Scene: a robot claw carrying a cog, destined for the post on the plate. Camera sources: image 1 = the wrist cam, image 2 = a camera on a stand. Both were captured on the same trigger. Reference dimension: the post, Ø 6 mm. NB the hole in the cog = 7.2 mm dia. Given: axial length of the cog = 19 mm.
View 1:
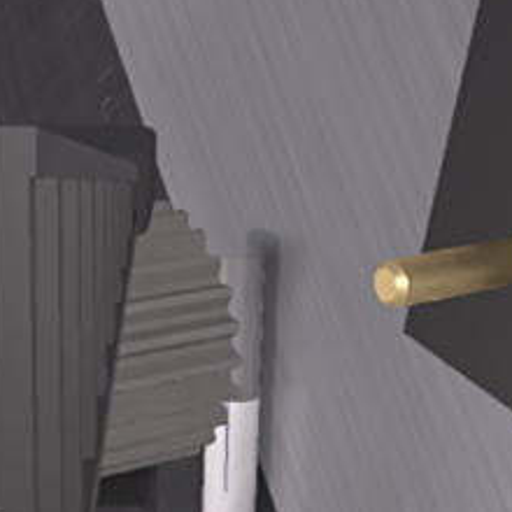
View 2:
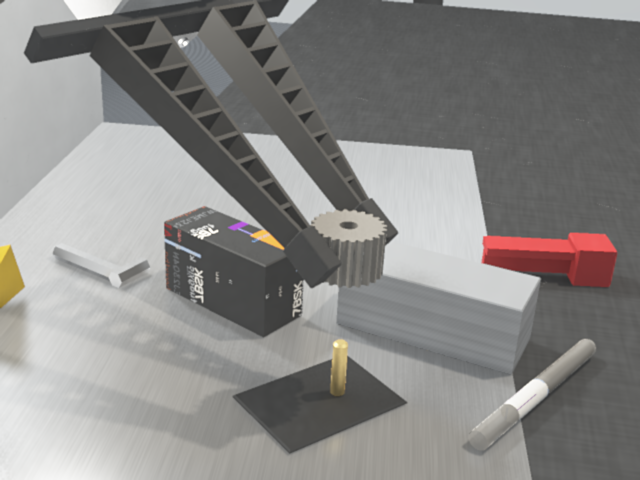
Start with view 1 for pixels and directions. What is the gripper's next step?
It's lined up and straight, so guide it straight on.
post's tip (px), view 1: (385, 284)
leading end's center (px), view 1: (163, 326)
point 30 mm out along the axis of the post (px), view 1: (185, 322)
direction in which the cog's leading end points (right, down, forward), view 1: [0.81, -0.09, 0.58]
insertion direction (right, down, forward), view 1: [0.81, -0.10, 0.58]
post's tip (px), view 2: (340, 342)
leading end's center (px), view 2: (345, 269)
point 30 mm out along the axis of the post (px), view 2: (345, 276)
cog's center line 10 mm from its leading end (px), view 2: (347, 246)
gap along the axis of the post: 33 mm
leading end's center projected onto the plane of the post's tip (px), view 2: (340, 342)
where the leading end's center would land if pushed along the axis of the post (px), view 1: (385, 284)
